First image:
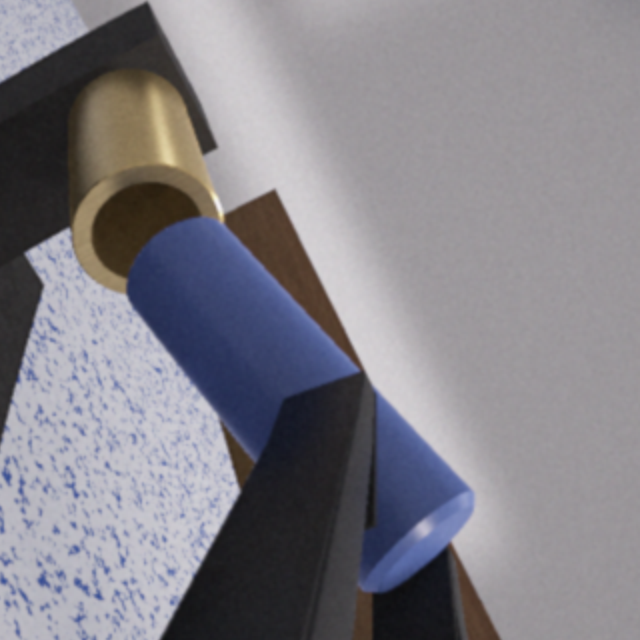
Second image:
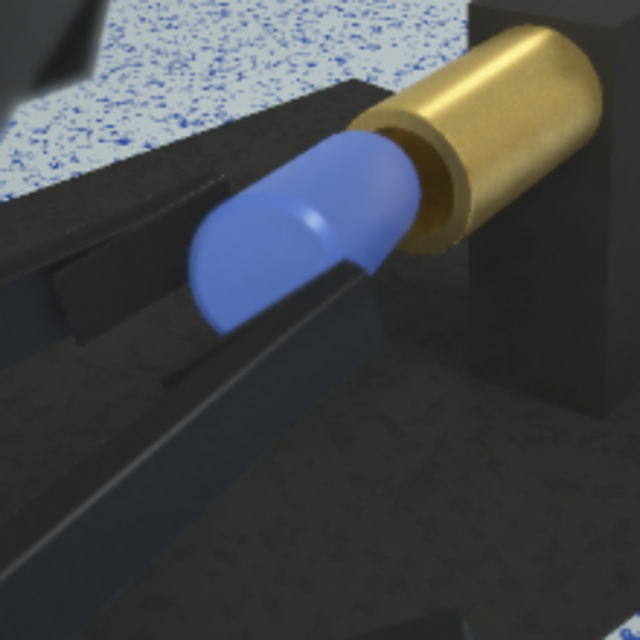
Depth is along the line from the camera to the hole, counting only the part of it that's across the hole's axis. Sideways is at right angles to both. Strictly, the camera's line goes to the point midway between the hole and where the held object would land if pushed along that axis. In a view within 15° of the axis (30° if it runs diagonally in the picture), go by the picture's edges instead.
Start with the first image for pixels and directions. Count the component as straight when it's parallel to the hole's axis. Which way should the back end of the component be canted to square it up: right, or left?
It should be canted left.
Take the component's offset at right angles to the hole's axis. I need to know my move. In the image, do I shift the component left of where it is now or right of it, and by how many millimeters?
Left of it, 4.3 mm
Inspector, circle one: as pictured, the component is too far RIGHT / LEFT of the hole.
Right
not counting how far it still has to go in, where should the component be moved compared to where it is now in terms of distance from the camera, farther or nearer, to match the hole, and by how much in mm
farther, 1.4 mm
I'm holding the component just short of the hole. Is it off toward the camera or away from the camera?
It's off toward the camera.
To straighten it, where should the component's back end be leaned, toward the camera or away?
It should be leaned toward the camera.
